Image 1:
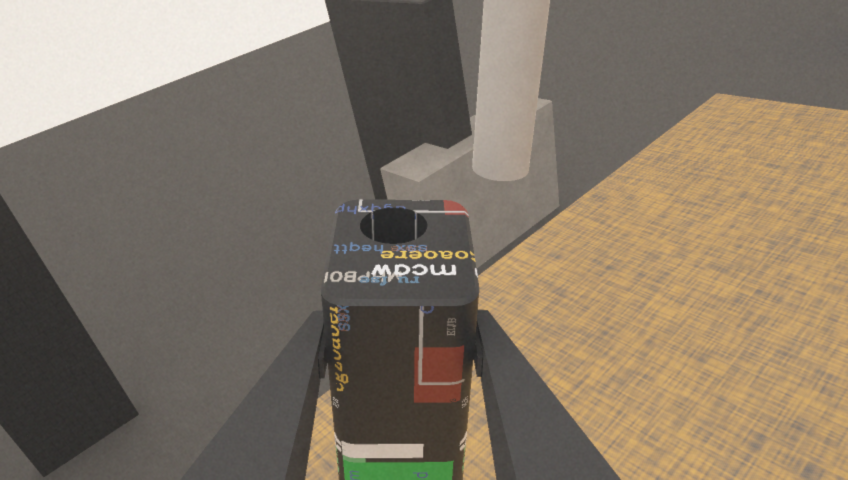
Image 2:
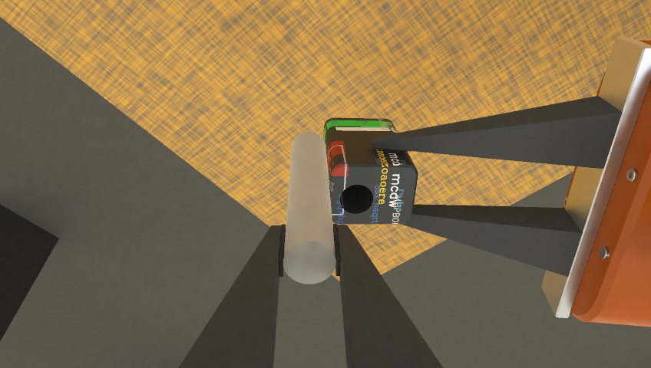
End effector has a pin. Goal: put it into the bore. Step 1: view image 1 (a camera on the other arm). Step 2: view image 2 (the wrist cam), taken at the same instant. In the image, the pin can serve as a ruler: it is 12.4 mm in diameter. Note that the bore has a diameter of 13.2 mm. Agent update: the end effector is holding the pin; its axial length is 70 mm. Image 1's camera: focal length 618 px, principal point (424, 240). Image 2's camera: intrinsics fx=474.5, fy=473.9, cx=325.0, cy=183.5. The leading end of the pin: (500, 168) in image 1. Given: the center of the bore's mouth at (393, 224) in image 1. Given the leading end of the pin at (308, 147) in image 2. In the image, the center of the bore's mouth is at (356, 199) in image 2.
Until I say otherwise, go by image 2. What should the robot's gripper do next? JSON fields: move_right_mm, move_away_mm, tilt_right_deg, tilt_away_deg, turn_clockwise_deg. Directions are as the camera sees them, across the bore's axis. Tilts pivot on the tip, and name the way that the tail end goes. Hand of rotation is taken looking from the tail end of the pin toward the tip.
{"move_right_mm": 14.7, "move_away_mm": 26.3, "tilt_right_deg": 1, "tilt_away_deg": 0, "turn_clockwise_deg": 0}
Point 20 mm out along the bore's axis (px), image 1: (392, 129)
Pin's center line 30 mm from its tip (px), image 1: (514, 28)
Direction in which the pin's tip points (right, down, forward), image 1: [-0.02, 0.84, 0.54]
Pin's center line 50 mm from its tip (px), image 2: (309, 219)
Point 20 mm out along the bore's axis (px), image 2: (362, 226)
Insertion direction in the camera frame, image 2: [-0.06, -0.46, 0.89]
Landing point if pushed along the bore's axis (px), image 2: (308, 144)
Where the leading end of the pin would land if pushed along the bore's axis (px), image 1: (499, 178)
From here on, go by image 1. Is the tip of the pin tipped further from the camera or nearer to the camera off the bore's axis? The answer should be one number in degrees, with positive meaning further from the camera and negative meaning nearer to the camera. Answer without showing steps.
-1
